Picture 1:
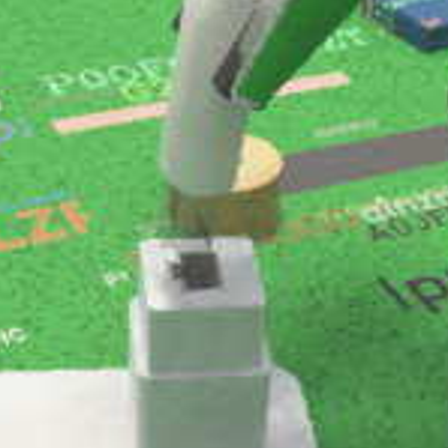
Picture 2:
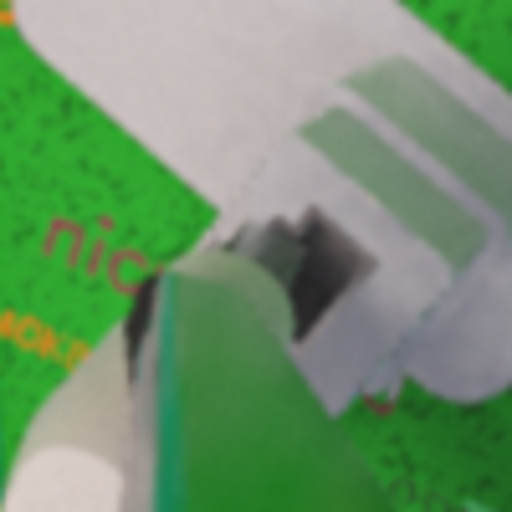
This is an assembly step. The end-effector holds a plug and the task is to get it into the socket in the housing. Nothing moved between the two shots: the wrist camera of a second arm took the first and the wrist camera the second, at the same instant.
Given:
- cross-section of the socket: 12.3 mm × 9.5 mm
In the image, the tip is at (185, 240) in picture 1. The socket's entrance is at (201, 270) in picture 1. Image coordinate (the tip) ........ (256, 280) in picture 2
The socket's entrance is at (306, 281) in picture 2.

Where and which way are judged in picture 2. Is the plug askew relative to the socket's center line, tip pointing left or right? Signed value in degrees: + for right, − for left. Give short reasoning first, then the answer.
Tip at (256, 280)
50 mm back along its center line: (90, 497)
If it were straight, that would be at (31, 457)
The difference has a component of 58.0 px right
At about 11.93 px/mm, that's 58.0 / 11.93 = 4.9 mm
Its rear end leans asin(4.9 / 50) = 6° that way, so its tip points left
Final answer: -6
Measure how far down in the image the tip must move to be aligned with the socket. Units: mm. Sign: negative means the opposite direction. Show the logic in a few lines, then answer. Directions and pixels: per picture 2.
Tip at (256, 280), socket at (306, 281)
Gap along the axis ≈ 7.4 mm
Pushed straight in, it lands at (281, 260)
Its miss has a component of 18.1 px up in the image
Scale that way ≈ 9.19 px/mm
Offset = 18.1 / 9.19 = 2.0 mm
Final answer: 2.0
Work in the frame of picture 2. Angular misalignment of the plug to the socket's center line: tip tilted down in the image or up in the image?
Up
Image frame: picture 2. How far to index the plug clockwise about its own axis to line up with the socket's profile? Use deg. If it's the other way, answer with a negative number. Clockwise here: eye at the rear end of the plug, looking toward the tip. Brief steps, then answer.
Across its tip, its midline runs from (218, 260) to (295, 299)
Matched to the socket, that would run from (222, 253) to (291, 307)
So it's rolled about 13° counterclockwise
Final answer: 13
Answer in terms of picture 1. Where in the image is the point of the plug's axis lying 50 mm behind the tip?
(226, 6)
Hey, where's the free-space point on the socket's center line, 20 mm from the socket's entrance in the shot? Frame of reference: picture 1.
(205, 185)
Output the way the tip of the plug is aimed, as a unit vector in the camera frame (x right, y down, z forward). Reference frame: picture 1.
[-0.22, 0.87, 0.44]
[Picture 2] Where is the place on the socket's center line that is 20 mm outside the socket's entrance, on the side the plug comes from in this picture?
(238, 339)
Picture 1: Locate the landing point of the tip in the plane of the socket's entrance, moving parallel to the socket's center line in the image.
(184, 271)
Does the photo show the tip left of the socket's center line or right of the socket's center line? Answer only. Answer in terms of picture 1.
Left
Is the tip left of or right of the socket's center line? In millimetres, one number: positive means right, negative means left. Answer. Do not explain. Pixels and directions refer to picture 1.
-3.4
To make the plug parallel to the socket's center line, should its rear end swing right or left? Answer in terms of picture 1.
Left
